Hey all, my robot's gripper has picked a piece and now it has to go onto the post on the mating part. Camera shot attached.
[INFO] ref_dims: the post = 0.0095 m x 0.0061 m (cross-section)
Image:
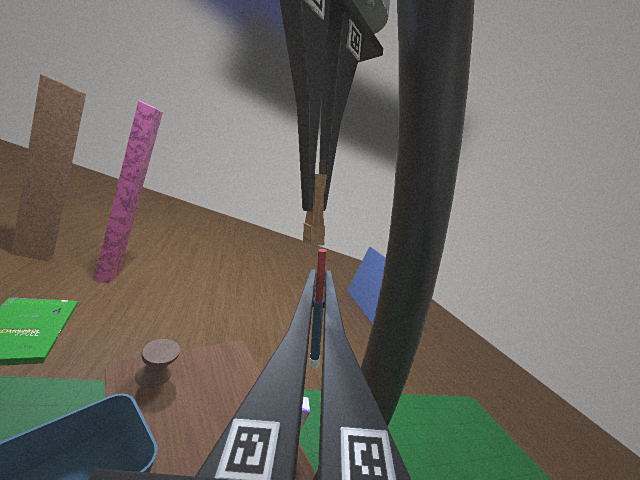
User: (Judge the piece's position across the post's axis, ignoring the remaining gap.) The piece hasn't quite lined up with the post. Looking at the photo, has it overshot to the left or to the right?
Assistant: It has overshot to the left.
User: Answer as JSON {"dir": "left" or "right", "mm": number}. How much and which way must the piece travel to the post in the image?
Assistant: {"dir": "right", "mm": 7}
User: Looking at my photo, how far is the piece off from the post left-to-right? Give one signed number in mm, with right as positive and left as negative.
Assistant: -7 mm
